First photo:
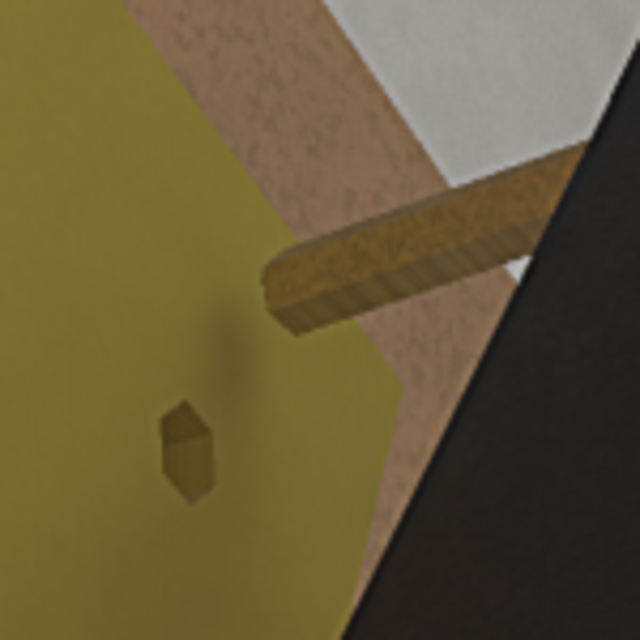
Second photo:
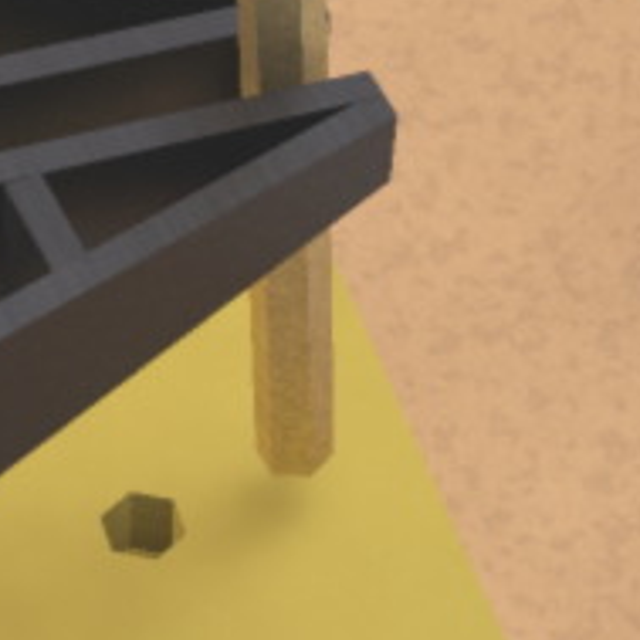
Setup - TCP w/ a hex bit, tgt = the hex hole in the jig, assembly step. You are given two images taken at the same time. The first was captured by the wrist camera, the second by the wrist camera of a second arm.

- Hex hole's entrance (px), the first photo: (188, 452)
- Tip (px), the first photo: (284, 294)
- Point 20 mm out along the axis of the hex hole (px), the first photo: (494, 366)
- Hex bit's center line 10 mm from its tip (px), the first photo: (420, 246)
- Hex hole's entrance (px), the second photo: (143, 525)
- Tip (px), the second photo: (295, 453)
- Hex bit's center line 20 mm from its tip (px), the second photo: (289, 241)
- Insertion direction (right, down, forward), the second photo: [0.00, 0.62, 0.78]
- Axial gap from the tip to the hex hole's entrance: 3.8 mm
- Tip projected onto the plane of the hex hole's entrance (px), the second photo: (292, 488)
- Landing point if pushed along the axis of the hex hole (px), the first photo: (231, 310)
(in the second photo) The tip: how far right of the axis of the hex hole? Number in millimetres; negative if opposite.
10.1
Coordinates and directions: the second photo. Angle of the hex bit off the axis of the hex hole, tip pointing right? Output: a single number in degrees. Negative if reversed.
4
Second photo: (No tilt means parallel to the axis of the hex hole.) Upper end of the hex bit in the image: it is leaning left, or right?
left
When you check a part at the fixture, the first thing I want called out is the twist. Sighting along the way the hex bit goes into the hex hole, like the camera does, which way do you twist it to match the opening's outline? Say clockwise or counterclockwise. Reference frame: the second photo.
clockwise
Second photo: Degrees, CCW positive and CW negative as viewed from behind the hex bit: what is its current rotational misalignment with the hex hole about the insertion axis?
7°
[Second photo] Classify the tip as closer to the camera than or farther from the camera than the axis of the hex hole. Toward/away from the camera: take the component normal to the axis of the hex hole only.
Farther
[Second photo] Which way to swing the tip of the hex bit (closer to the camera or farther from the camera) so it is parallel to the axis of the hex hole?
Farther
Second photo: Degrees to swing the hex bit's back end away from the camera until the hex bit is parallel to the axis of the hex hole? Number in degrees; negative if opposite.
-4
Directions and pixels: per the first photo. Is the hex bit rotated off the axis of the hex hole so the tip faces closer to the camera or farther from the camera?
Farther
